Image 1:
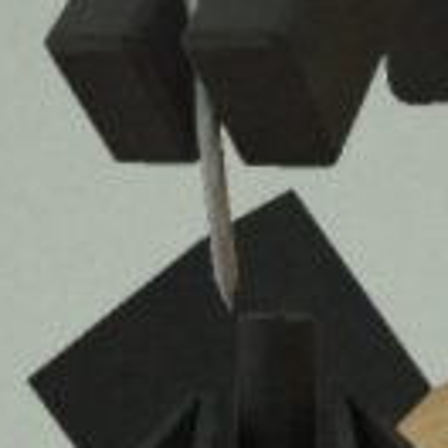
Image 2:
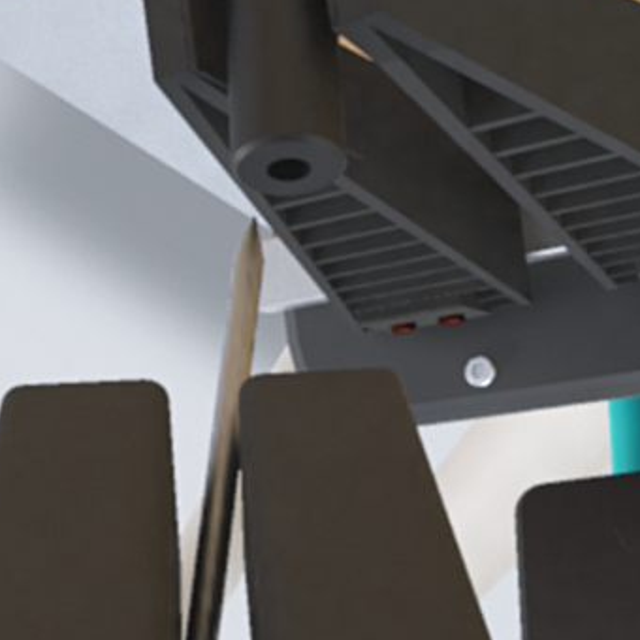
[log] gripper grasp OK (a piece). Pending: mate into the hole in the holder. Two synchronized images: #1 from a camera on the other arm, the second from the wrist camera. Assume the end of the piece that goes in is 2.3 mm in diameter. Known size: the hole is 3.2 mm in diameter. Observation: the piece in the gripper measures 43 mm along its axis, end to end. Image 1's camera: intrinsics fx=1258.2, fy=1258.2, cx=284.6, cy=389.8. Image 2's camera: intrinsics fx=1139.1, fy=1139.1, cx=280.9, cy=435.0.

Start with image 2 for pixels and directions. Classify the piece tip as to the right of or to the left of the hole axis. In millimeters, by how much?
2.6 mm left
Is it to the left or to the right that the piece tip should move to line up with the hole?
Right
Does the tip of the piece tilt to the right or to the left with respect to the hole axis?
Right
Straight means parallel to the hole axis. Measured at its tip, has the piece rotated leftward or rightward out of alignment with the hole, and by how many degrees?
Rightward, 8°
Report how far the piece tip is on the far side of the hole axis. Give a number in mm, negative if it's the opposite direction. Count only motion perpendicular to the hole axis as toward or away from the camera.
+5.4
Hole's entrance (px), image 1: (277, 315)
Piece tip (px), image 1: (229, 310)
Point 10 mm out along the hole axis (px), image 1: (278, 215)
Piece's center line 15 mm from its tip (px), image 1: (212, 156)
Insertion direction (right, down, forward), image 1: [-0.01, 0.99, 0.13]
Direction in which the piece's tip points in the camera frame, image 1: [0.11, 0.99, 0.07]
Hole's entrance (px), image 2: (289, 169)
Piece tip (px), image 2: (254, 217)
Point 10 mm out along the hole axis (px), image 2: (294, 301)
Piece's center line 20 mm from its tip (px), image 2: (222, 476)
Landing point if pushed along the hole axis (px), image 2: (253, 208)
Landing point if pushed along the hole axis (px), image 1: (229, 317)
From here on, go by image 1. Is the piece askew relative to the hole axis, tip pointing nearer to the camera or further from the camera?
Nearer
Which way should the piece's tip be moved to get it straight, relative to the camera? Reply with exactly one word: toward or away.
away
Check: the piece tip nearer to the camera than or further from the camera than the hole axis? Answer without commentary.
Nearer
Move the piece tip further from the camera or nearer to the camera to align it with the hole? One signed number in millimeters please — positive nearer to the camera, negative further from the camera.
-3.7
